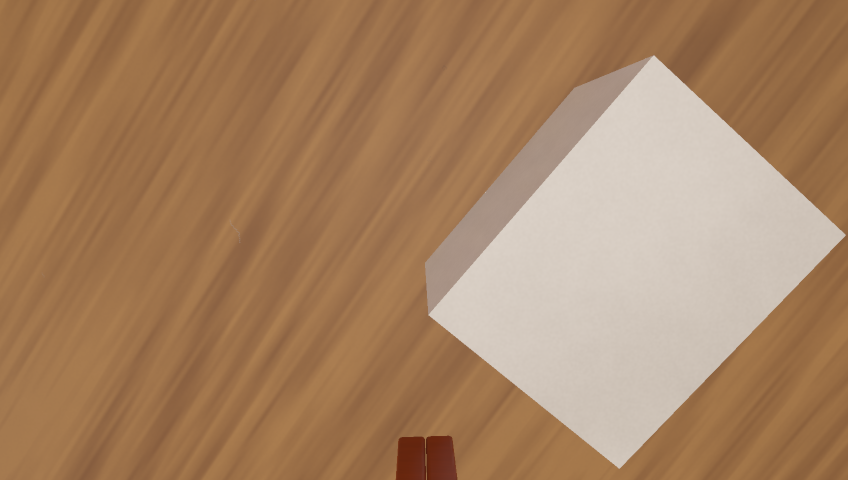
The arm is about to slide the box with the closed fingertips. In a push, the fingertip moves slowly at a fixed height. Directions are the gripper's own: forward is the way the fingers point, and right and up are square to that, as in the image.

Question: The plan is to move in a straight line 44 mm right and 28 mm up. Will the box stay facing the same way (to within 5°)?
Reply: No.

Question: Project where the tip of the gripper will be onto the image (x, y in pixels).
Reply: (610, 344)
